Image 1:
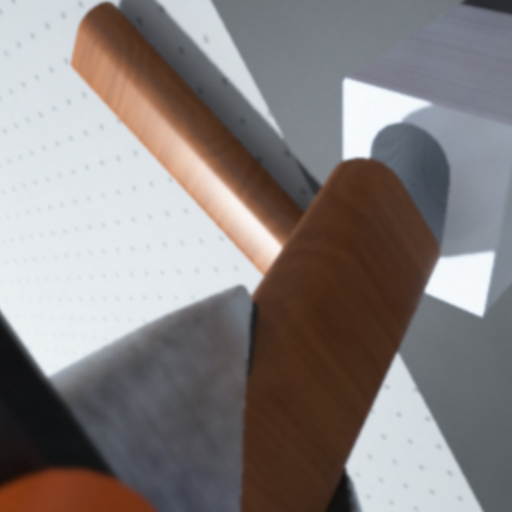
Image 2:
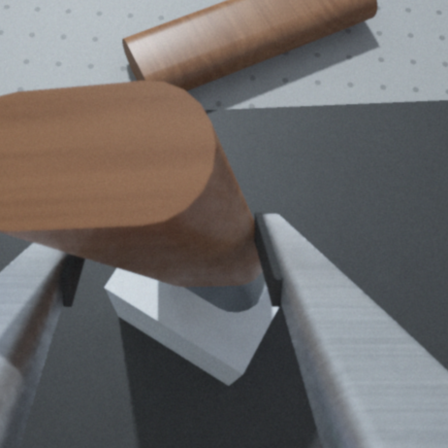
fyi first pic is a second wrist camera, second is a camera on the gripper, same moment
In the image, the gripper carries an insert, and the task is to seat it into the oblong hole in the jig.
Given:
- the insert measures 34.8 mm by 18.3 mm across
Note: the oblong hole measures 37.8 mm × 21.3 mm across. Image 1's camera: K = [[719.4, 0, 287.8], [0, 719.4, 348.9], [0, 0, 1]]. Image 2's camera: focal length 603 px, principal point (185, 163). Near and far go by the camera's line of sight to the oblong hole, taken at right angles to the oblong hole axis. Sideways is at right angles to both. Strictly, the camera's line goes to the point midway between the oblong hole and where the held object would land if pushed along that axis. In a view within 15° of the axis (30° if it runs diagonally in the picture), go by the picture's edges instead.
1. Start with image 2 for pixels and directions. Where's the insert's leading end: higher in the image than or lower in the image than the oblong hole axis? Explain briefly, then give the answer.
Tip at (209, 256), oblong hole at (211, 265)
Gap along the axis ≈ 8.8 mm
Pushed straight in, it lands at (208, 263)
Its miss has a component of 1.9 px toward the top of the picture
Scale that way ≈ 3.06 px/mm
Offset = 1.9 / 3.06 = 0.6 mm
=> Higher
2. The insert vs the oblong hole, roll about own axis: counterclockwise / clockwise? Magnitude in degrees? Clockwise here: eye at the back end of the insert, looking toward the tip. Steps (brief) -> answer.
Across its tip, its midline runs from (208, 226) to (210, 286)
Matched to the oblong hole, that would run from (224, 230) to (195, 282)
So it's rolled about 31° counterclockwise
=> 31° counterclockwise
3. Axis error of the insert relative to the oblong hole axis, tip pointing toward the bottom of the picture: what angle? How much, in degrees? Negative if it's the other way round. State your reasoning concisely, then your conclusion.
Tip at (209, 256)
50 mm back along its center line: (178, 232)
If it were straight, that would be at (221, 199)
The difference has a component of 31.5 px toward the bottom of the picture
At about 4.12 px/mm, that's 31.5 / 4.12 = 7.6 mm
Its back end leans asin(7.6 / 50) = 9° that way, so its tip points toward the top of the picture
=> -9
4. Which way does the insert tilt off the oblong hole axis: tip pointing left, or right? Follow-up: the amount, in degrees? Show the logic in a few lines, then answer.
Tip at (209, 256)
50 mm back along its center line: (178, 232)
If it were straight, that would be at (221, 199)
The difference has a component of 42.7 px left
At about 4.33 px/mm, that's 42.7 / 4.33 = 9.9 mm
Its back end leans asin(9.9 / 50) = 11° that way, so its tip points right
=> 11° right
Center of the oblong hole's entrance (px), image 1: (406, 198)
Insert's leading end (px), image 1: (385, 220)
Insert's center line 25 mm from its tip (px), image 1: (345, 293)
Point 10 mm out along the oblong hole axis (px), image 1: (382, 218)
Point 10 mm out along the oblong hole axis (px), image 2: (213, 257)
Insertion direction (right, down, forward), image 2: [-0.02, 0.40, 0.91]
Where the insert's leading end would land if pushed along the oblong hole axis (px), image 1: (405, 202)
